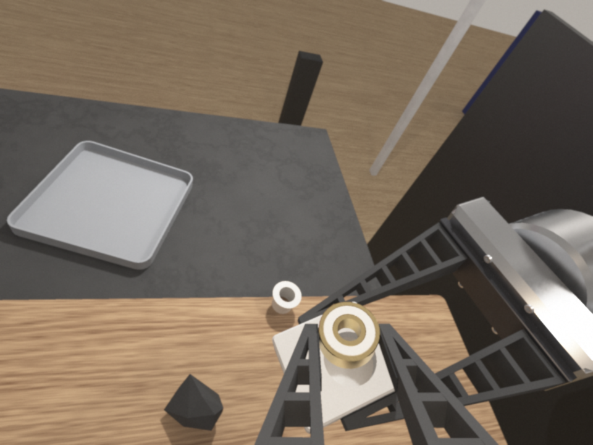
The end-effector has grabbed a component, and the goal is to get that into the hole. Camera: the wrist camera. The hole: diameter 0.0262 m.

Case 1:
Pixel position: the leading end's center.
(346,338)

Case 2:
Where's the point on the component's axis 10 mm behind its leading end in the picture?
(349,329)

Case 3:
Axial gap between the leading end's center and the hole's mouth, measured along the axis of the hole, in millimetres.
Hard to tell from nearly end-on: probably 19 to 39 mm. A look from the side would help.

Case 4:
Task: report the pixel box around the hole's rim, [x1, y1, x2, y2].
[323, 331, 376, 386]

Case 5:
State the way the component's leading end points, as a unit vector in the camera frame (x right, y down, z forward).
[0.02, 0.63, 0.78]

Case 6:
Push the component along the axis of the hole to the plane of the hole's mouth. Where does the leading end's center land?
(341,353)

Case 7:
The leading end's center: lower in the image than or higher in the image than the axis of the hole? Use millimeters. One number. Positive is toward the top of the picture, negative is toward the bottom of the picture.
2.0

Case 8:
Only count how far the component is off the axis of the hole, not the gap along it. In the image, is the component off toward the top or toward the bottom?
Top

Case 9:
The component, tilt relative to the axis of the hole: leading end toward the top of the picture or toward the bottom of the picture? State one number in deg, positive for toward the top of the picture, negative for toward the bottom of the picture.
-5.1

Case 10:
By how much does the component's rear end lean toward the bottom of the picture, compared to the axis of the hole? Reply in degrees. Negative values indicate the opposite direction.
-5.1

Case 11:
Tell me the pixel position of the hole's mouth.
(350,358)

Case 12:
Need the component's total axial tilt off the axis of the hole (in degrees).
5.1°
